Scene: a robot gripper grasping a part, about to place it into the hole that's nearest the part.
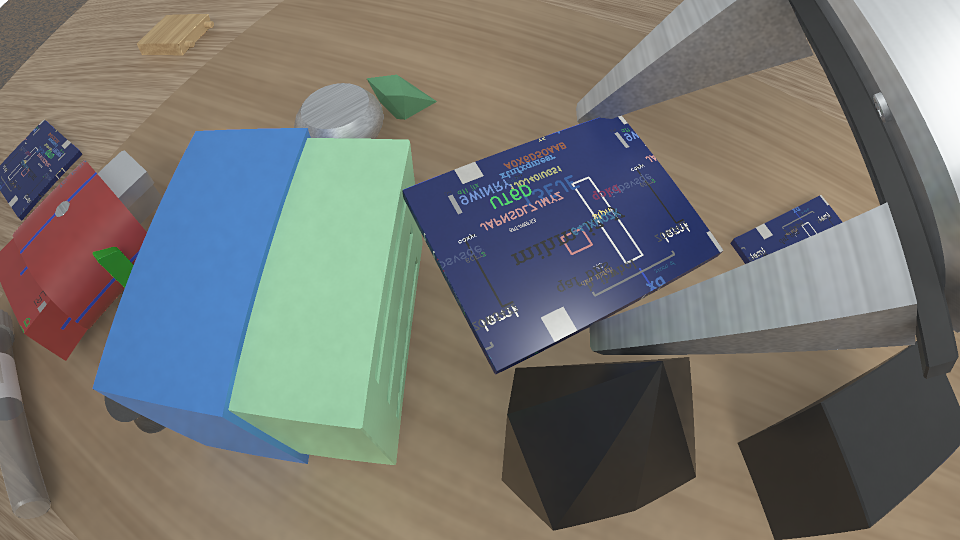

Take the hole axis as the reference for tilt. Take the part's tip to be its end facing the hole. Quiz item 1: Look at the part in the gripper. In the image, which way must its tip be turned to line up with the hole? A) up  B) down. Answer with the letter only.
A

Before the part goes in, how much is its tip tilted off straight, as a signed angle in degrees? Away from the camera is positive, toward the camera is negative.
-14°

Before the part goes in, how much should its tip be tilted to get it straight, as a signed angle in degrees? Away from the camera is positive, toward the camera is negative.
+14°

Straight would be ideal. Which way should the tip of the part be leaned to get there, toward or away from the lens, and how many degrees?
Away from the lens, 14°

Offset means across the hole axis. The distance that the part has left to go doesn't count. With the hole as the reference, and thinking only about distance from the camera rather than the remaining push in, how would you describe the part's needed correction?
Further from the camera

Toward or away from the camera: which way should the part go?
Away from the camera

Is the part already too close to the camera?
Yes

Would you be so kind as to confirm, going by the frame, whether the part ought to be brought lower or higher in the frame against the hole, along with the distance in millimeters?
Lower, 0.7 mm

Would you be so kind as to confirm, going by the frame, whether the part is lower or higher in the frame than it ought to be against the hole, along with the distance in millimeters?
Higher, 0.7 mm

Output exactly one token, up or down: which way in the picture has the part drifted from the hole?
up
